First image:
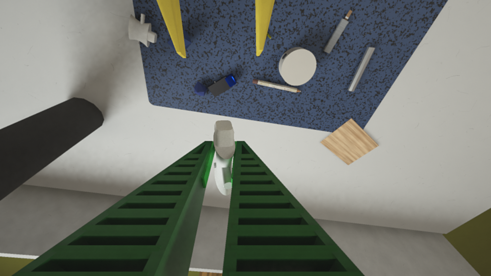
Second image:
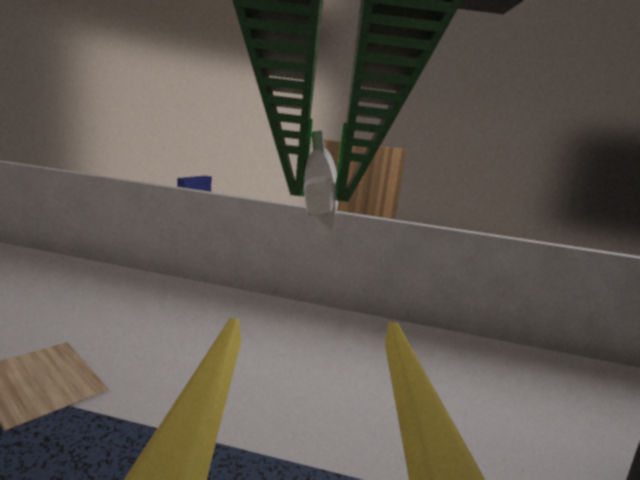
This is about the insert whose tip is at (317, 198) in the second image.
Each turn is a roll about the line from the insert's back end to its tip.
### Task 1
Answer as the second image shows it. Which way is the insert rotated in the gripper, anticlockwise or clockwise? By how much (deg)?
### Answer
anticlockwise, 12 deg
